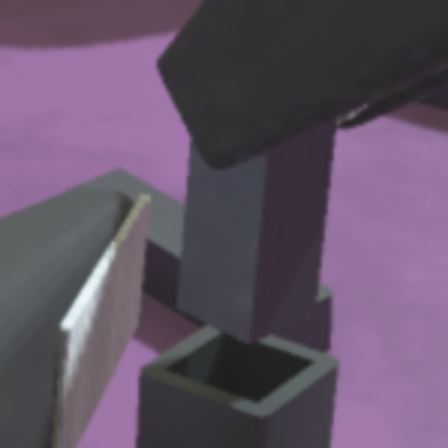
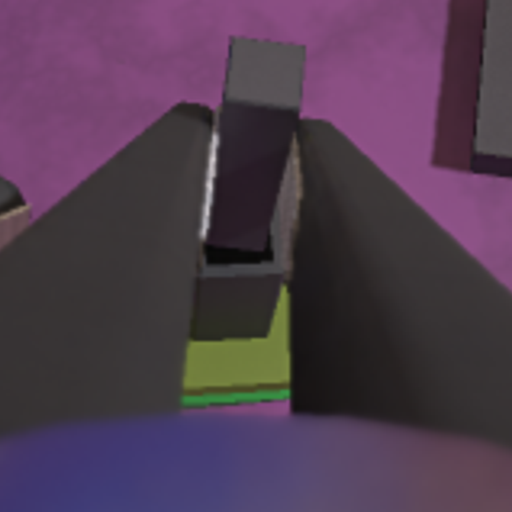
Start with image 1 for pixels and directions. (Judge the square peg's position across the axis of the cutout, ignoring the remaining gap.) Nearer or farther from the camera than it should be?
nearer
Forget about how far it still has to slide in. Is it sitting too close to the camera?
Yes
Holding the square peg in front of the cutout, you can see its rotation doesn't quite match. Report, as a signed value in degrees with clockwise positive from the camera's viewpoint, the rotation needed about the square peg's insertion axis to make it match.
-10 degrees
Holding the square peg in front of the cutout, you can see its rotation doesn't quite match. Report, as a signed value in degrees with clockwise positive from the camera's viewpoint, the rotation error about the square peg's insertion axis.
+10 degrees
